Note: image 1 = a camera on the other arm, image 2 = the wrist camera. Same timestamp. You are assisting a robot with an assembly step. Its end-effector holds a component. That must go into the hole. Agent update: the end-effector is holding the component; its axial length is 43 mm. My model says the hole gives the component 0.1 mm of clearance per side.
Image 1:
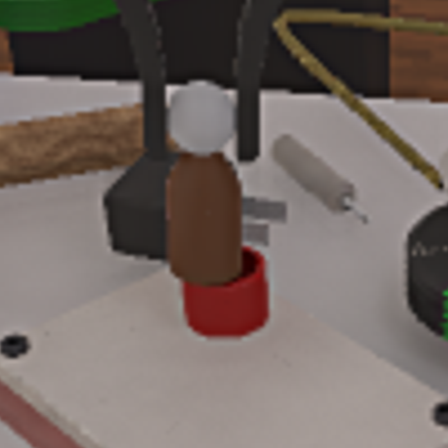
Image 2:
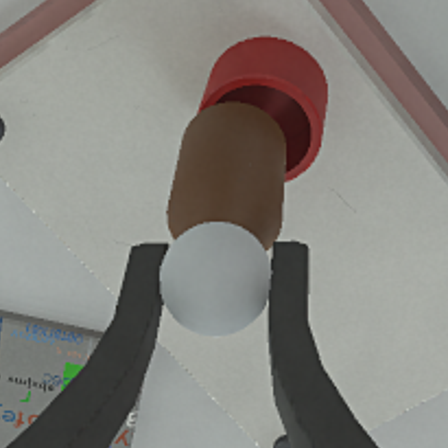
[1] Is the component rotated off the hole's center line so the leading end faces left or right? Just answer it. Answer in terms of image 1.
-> Left
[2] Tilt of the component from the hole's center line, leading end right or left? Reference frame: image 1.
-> Left
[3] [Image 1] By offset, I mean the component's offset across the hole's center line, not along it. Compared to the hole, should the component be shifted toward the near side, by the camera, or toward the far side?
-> Toward the far side, 2 mm.
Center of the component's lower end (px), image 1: (205, 268)
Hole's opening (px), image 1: (222, 264)
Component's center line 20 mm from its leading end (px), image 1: (203, 187)
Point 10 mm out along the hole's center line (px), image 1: (218, 225)
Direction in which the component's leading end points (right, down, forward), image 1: [-0.07, 0.77, 0.63]
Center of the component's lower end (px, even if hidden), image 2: (234, 147)
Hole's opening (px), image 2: (258, 132)
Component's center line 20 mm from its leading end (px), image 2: (225, 214)
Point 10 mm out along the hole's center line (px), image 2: (250, 165)
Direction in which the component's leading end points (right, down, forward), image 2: [-0.02, -0.43, 0.90]
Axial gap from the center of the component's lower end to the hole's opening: 1 mm
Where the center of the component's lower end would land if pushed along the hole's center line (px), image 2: (234, 145)
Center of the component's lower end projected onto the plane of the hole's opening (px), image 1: (206, 271)
